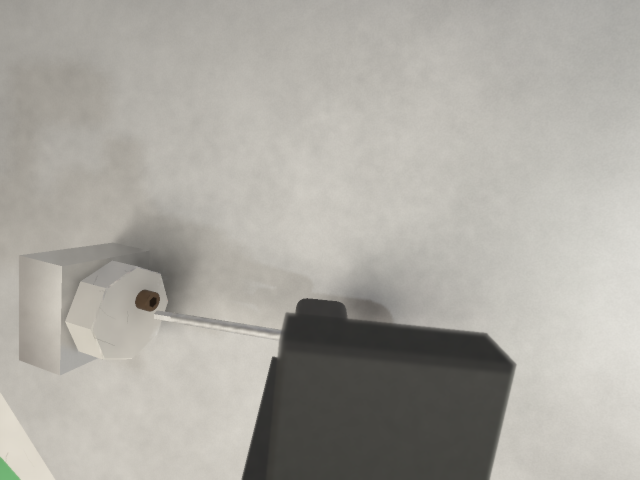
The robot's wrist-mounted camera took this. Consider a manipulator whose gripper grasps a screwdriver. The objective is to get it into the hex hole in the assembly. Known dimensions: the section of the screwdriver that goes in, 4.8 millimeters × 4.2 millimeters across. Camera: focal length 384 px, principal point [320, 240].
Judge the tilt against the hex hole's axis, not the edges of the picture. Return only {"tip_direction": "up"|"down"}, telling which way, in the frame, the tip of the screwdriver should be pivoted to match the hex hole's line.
{"tip_direction": "up"}

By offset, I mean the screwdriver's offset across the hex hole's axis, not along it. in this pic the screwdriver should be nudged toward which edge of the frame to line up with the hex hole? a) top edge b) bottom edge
a

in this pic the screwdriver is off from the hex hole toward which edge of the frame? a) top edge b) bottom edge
b

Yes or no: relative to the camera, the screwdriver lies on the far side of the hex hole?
No

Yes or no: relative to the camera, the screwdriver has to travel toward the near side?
No

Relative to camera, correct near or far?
Far
